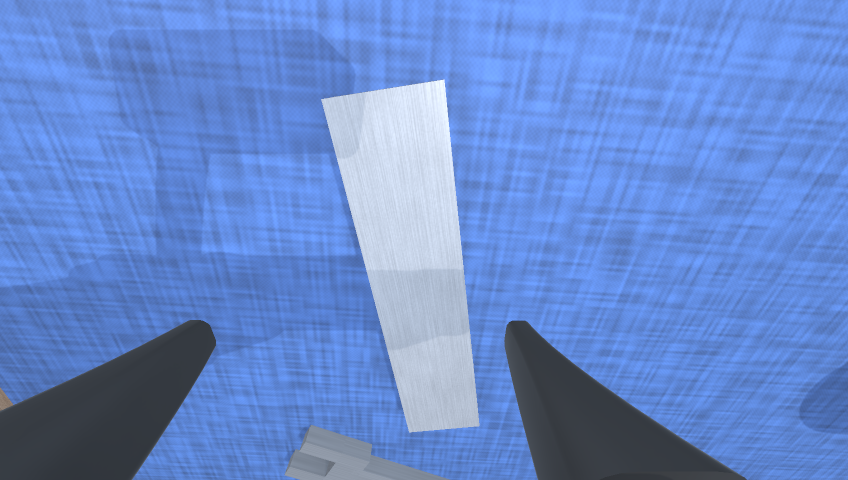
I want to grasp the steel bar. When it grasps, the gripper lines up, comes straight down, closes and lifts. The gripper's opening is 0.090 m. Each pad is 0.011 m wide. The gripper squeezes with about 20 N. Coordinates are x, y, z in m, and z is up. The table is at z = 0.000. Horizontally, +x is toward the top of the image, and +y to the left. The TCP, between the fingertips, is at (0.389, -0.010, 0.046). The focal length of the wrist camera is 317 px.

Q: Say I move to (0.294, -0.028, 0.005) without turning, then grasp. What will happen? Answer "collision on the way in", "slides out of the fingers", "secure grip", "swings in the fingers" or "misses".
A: swings in the fingers
